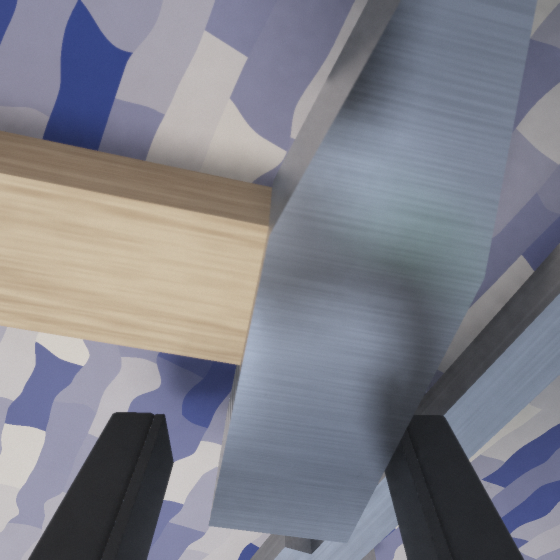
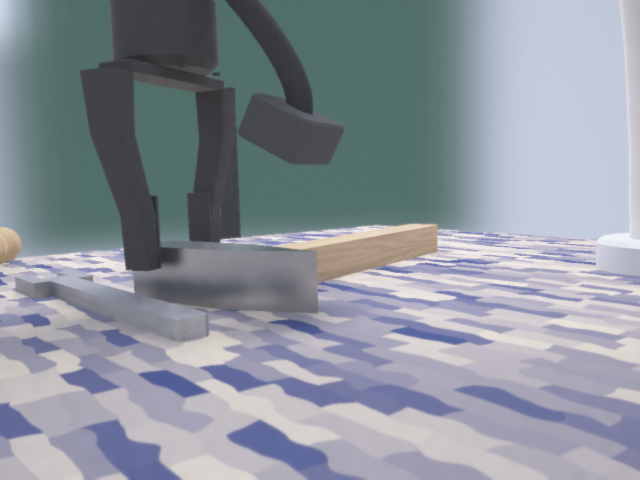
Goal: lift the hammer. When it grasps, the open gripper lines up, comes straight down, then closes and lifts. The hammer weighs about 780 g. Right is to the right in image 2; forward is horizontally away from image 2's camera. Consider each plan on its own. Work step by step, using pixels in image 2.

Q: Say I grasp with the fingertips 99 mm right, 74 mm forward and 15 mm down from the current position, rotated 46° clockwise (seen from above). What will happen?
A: Open fingertips: [310, 267] and [373, 262]
Their height above the table: 5 mm
Way in: a finger hits the hammer at [307, 241].
Answer: A finger hits the hammer on the way in.

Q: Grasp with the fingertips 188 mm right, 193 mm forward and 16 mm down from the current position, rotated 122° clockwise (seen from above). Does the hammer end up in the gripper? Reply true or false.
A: Open fingertips: [419, 243] and [458, 247]
Their height above the table: 3 mm
Way in: clear.
Between the pads: nothing. They close 2 mm to the side of it.
Answer: false
